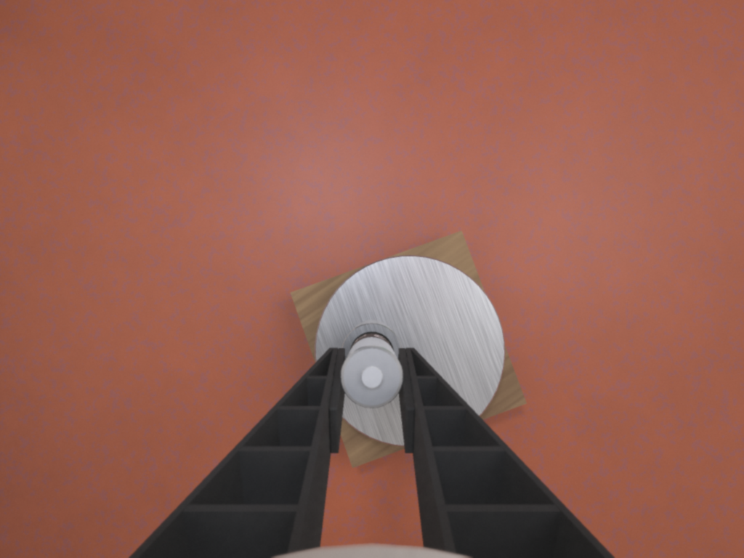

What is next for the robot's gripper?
It's lined up and straight, so slide it straight in.
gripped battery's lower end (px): (371, 354)
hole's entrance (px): (371, 353)
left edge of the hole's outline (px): (349, 353)
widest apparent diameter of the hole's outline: 45 px
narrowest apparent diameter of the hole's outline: 44 px
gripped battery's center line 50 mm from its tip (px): (371, 370)
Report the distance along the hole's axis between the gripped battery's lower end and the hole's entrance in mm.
Unclear when looking along the axis: probably 0 to 11 mm. A side view would settle it.
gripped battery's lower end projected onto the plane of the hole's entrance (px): (371, 354)
